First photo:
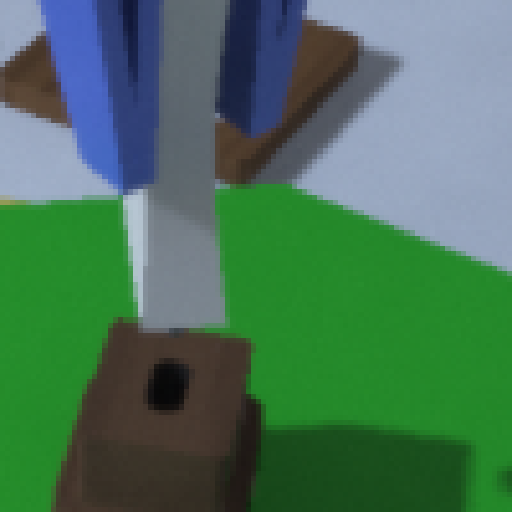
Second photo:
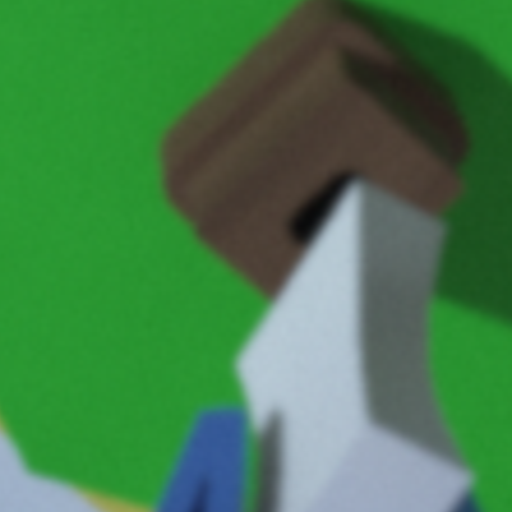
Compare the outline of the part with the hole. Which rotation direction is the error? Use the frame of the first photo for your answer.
Counterclockwise
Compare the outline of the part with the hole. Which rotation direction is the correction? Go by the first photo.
Clockwise
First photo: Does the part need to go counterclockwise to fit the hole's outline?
No
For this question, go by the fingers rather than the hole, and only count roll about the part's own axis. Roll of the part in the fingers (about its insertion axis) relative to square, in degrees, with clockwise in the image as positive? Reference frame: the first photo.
31°
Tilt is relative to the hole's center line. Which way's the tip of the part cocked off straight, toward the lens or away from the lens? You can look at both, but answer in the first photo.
Away
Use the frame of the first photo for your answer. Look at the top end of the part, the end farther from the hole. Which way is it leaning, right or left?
Left
